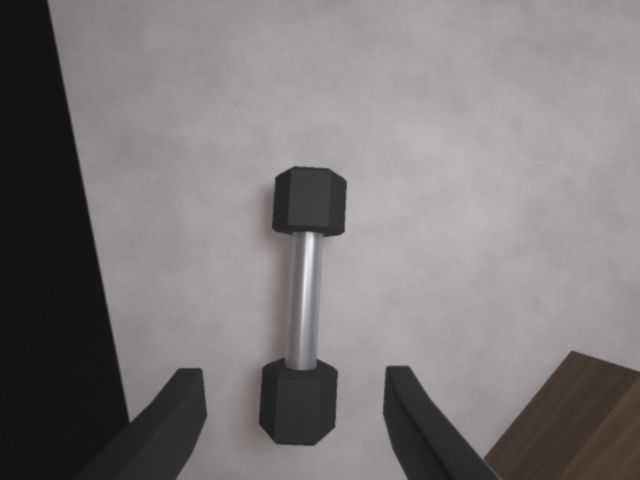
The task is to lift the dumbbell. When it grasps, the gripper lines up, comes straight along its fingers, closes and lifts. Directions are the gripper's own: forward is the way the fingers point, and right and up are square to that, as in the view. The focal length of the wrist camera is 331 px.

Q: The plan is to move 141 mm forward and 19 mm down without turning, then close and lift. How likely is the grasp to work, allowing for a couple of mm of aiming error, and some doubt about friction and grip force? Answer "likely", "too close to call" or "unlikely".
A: likely

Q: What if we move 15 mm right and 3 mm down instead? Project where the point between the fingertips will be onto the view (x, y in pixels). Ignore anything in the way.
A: (334, 399)

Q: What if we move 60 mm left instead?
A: (135, 394)

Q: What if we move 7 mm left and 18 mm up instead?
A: (275, 350)
